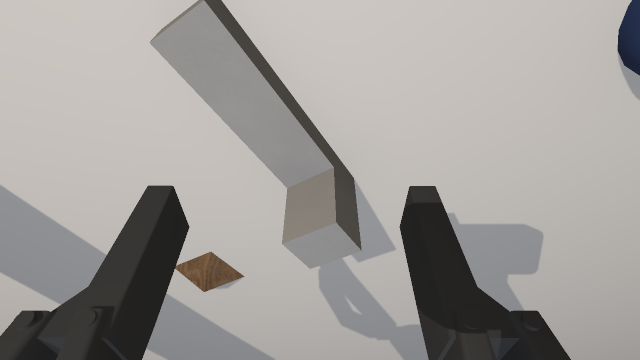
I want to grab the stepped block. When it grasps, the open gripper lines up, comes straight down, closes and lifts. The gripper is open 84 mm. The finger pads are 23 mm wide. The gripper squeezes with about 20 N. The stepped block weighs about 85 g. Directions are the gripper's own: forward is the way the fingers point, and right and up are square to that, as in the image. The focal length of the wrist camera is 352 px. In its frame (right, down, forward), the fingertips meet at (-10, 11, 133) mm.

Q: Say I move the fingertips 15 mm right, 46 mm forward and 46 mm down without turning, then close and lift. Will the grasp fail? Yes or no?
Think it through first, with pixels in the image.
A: Open fingertips: (254, 203) and (402, 203)
Their height above the table: 26 mm
Way in: clear.
The fingers overlap it by 29 mm from their tips.
Width at the pads: 40 mm
Once gripped, the pads press on it head-on.
Weight: about 85 g
Center of mass: (290, 157), 31 mm horizontally from the middle of where it's gripped
The pads can hold that.
Answer: No
